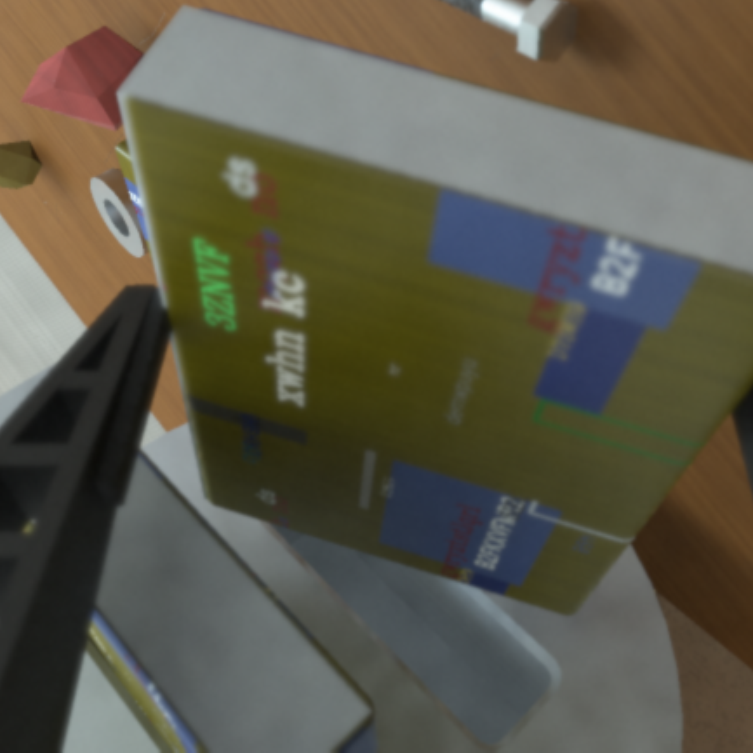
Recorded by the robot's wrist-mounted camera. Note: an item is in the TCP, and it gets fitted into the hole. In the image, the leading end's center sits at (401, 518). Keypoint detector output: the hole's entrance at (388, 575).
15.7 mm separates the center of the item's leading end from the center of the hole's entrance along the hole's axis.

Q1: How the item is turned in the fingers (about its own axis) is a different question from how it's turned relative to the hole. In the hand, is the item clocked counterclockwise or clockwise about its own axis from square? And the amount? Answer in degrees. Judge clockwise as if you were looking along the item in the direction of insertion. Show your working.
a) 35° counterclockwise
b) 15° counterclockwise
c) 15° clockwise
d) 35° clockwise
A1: Across its leading end, its midline runs from (222, 463) to (584, 575)
Square in the fingers, that would run from (208, 508) to (585, 528)
So it's rolled about 15° clockwise
So: c

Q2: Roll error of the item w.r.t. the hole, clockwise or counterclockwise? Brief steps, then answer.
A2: Across its leading end, its midline runs from (222, 463) to (584, 575)
Matched to the hole, that would run from (281, 394) to (539, 663)
So it's rolled about 30° counterclockwise
So: counterclockwise

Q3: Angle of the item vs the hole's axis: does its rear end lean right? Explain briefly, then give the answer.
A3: Leading end at (401, 518)
50 mm back along its center line: (429, 383)
If it were straight, that would be at (392, 350)
The difference has a component of 34.1 px right
At about 6.68 px/mm, that's 34.1 / 6.68 = 5.1 mm
Its rear end leans asin(5.1 / 50) = 6° that way, so its leading end points left
So: yes

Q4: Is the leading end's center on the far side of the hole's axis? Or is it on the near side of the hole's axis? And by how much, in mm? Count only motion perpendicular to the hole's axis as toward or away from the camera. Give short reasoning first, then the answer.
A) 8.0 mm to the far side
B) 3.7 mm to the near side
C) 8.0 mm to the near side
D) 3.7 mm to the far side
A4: Leading end at (401, 518), hole at (388, 575)
Gap along the axis ≈ 15.7 mm
Pushed straight in, it lands at (402, 557)
Its miss has a component of 16.8 px to the far side
Scale that way ≈ 4.53 px/mm
Offset = 16.8 / 4.53 = 3.7 mm
So: D

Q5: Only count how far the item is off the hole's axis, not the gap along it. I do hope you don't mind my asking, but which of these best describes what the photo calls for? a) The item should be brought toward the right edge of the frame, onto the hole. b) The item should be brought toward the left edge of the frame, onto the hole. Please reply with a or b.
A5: b

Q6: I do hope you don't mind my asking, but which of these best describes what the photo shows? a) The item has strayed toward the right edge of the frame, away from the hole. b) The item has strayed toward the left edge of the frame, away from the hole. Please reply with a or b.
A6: a

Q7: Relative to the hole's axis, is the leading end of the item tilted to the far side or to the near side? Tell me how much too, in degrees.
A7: 7° to the far side

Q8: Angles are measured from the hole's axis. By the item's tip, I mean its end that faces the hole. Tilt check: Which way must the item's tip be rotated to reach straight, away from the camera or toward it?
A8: The tip must be rotated 7° toward the camera.
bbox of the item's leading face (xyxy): [204, 427, 591, 617]
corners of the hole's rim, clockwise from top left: (239, 490), (307, 440), (559, 674), (491, 748)
